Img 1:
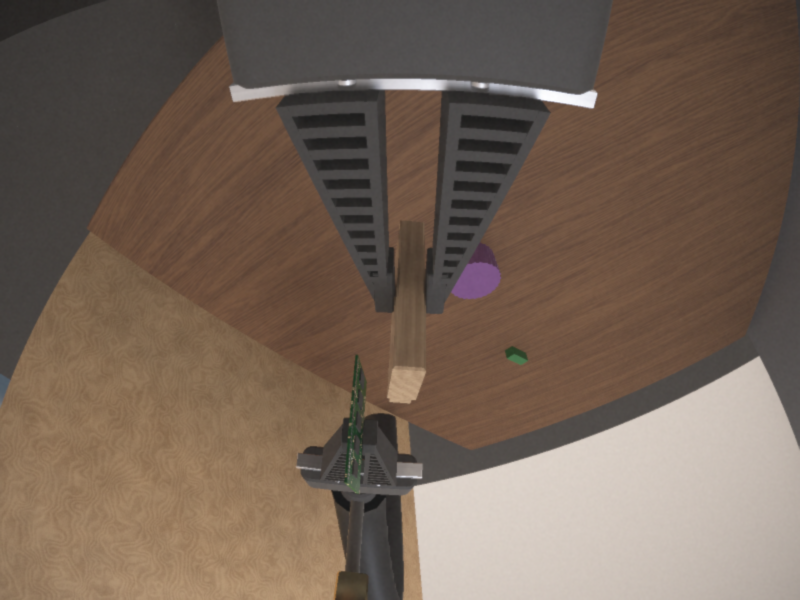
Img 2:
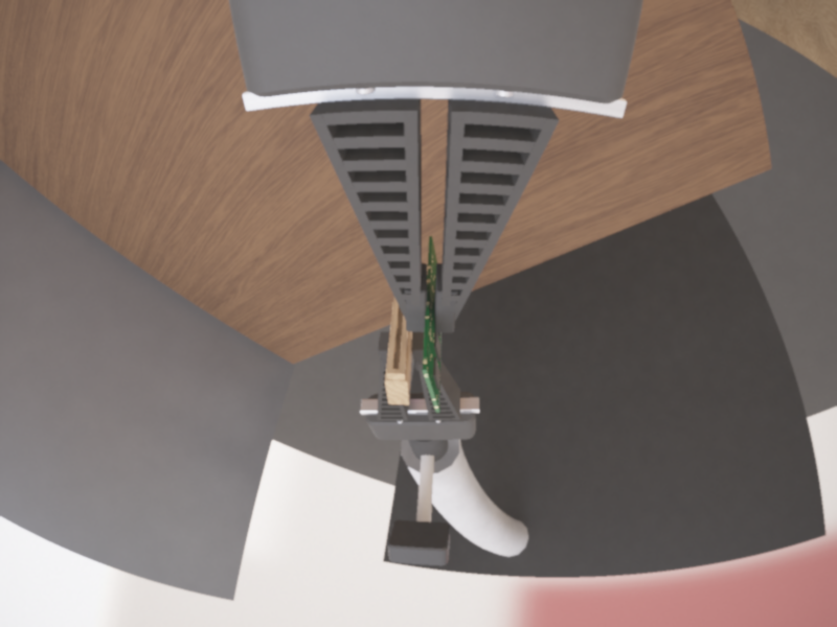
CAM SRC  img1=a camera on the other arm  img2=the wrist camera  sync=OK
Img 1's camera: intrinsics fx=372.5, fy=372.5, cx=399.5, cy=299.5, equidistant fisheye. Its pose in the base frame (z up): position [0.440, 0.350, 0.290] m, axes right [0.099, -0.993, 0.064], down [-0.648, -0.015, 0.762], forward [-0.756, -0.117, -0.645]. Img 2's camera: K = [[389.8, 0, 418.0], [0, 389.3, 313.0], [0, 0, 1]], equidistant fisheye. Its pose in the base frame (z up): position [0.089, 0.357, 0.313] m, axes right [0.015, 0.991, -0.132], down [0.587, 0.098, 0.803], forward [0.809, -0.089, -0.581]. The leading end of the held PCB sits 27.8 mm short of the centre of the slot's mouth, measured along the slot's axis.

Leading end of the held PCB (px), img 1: (351,414)
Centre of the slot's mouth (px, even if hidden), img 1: (402,328)
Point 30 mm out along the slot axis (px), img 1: (396,356)
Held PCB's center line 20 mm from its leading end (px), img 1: (357,426)
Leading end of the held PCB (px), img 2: (439,343)
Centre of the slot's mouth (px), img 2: (400,314)
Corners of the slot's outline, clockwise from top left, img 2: (402,270), (406,271), (398,368), (393,368)
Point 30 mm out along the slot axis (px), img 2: (398,281)
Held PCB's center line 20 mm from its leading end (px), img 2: (433,318)
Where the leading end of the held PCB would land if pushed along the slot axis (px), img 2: (437,371)
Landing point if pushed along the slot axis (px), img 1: (350,394)
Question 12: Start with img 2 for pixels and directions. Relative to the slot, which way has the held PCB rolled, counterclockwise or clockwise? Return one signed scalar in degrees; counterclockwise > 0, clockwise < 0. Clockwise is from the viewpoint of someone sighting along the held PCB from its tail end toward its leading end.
-1
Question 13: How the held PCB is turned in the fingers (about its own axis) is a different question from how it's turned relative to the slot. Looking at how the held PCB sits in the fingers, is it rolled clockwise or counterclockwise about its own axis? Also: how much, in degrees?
1° clockwise
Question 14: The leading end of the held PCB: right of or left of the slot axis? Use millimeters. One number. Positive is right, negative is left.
21.2
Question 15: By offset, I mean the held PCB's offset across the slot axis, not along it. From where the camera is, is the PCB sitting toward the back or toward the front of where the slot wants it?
front
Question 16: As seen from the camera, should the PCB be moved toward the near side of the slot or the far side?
far
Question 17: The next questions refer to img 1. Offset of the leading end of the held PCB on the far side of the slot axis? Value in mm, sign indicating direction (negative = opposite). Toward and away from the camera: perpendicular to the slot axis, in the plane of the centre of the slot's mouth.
-40.0
